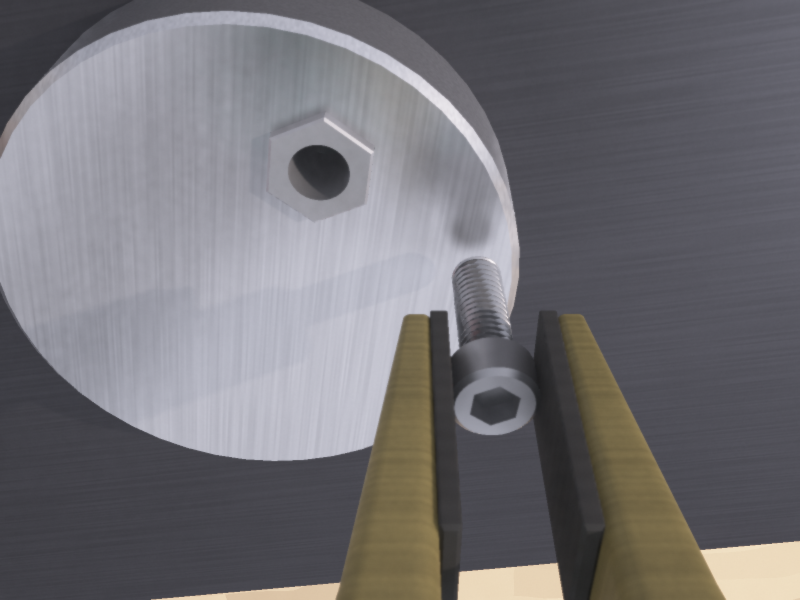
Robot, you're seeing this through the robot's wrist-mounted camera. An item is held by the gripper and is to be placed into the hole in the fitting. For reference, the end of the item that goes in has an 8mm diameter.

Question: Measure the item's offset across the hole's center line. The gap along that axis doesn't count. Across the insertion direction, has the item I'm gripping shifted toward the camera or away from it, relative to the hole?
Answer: It has shifted away from the camera.
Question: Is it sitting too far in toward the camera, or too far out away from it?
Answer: Too far out away from it
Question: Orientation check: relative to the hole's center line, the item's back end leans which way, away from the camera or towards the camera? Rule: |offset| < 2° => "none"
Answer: none
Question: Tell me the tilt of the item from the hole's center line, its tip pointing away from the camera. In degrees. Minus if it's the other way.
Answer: -1
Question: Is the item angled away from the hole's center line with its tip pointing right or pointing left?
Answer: Left
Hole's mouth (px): (318, 173)
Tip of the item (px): (476, 275)
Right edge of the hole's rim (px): (349, 173)
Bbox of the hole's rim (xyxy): [287, 144, 349, 200]
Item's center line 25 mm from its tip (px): (491, 381)
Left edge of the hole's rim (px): (287, 172)
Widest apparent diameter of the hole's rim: 62 px
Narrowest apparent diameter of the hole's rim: 55 px
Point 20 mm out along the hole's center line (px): (306, 242)
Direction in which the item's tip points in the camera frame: [-0.02, -0.60, 0.80]
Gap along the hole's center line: 4.5 mm
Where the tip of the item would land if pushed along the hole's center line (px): (474, 259)
